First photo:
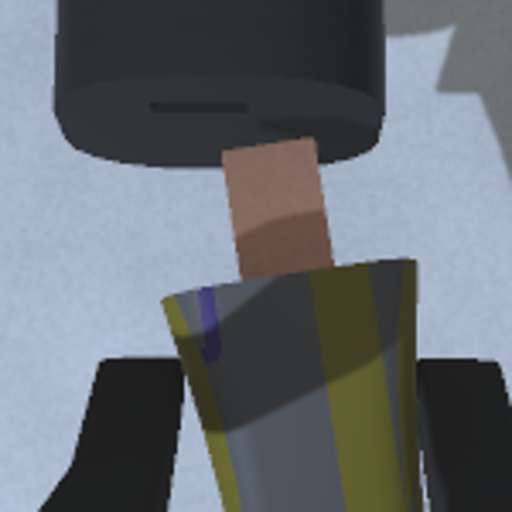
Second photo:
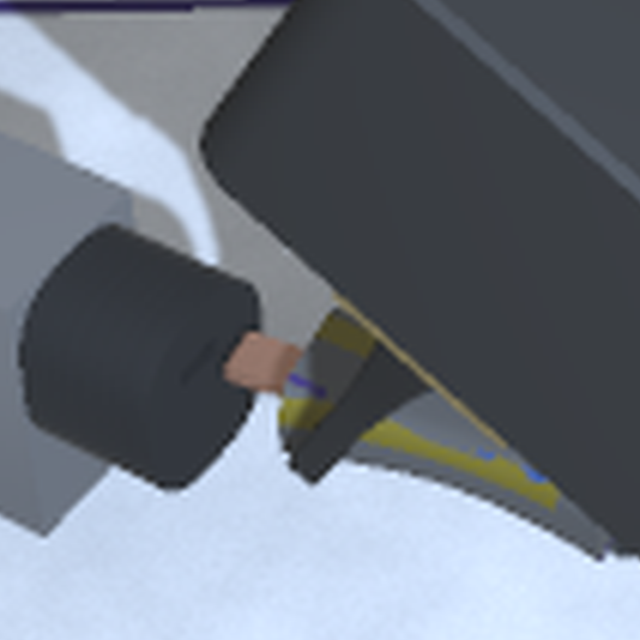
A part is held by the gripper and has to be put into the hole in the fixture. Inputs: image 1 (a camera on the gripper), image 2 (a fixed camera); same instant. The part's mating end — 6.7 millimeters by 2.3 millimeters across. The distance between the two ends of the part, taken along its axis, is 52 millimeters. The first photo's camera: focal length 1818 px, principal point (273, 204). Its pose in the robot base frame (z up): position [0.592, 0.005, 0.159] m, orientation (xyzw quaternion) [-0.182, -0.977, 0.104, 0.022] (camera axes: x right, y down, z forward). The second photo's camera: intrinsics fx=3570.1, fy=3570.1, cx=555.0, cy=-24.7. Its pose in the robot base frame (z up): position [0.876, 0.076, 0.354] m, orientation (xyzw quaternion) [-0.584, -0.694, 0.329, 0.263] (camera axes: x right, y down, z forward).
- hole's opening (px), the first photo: (199, 107)
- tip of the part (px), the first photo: (267, 146)
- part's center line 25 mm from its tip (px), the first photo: (322, 494)
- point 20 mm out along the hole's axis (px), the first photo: (194, 387)
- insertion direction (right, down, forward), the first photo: [0.01, -0.98, 0.21]
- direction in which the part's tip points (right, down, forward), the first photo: [-0.15, -0.98, 0.16]
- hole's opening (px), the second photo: (197, 363)
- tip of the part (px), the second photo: (237, 354)
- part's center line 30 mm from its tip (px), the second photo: (457, 429)
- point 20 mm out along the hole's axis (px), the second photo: (330, 424)
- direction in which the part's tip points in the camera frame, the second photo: [-0.92, -0.27, 0.27]
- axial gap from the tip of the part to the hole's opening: 2.5 mm
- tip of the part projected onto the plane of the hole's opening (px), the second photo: (221, 347)
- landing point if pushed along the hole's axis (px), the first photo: (267, 113)
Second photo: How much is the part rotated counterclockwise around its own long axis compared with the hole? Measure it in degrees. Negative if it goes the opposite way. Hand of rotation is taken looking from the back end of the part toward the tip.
1
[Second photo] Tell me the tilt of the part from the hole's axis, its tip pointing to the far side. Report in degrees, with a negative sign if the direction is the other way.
-8
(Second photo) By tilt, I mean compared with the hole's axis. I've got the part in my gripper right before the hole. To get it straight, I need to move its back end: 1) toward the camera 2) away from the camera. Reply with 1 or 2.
1
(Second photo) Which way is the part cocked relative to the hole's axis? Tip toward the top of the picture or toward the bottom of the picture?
down
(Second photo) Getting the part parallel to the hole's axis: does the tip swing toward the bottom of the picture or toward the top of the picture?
up
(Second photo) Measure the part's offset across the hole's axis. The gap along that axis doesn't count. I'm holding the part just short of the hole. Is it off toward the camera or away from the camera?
It's off away from the camera.
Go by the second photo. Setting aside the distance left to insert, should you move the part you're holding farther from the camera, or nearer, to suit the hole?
Nearer
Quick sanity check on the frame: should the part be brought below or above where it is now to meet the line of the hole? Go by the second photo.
Below
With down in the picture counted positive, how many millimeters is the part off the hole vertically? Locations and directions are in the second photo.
-3.0 mm
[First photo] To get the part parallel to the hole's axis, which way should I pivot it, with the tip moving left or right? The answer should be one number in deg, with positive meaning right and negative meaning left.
9
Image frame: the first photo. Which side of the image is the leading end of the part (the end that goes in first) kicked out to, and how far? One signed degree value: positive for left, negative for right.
9°
